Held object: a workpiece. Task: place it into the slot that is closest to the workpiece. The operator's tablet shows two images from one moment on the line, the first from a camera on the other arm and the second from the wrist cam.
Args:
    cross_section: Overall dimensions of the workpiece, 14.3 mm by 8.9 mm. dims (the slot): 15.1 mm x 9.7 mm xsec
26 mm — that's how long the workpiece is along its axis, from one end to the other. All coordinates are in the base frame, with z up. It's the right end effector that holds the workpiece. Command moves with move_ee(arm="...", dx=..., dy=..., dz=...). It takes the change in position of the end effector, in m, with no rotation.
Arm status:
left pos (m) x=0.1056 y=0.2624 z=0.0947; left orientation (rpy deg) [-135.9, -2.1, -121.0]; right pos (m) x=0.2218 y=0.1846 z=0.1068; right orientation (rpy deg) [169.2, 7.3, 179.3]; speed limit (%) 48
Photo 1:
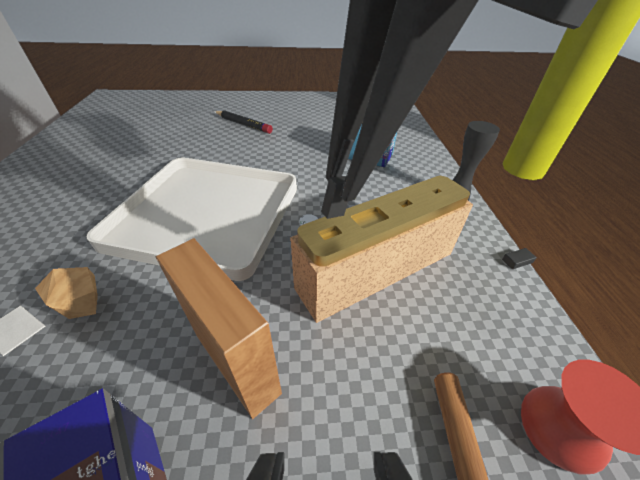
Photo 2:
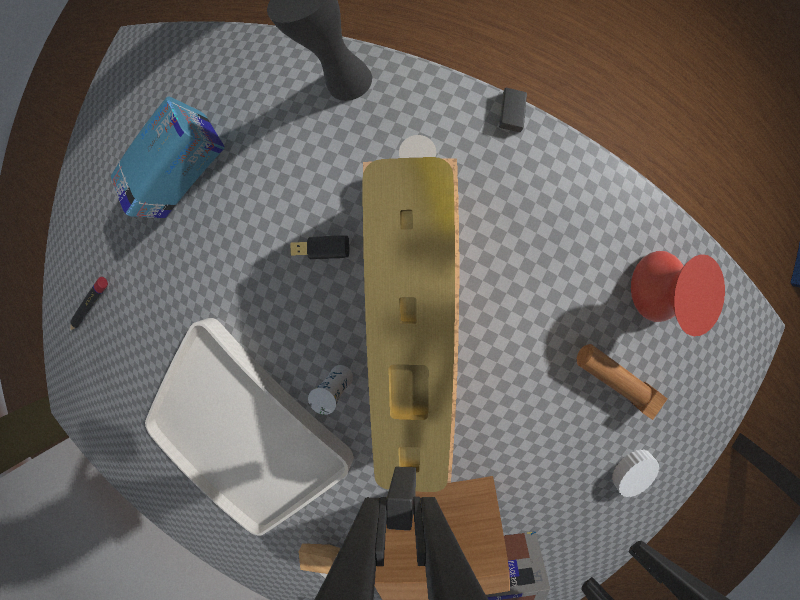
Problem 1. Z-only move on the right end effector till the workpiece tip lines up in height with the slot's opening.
move_ee(arm="right", dx=0.0000, dy=0.0000, dz=-0.0165)
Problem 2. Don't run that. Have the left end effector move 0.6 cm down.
move_ee(arm="left", dx=0.0000, dy=0.0000, dz=-0.0060)
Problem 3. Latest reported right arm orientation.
[169.2, 7.3, 179.3]
